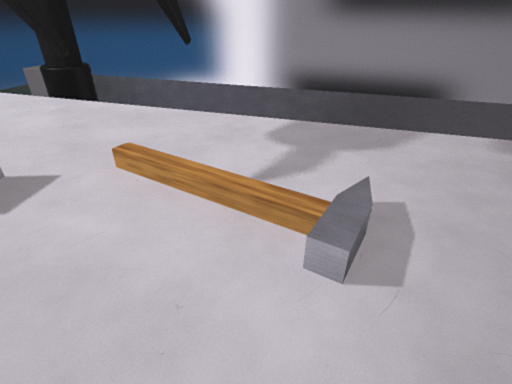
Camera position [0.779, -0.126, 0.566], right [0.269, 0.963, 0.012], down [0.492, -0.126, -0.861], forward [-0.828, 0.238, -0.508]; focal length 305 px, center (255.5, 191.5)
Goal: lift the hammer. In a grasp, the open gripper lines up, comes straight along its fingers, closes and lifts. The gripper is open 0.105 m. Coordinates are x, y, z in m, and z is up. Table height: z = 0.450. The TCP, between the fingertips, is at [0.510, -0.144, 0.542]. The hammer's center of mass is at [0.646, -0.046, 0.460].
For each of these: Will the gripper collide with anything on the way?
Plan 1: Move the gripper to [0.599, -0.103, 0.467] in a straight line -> No
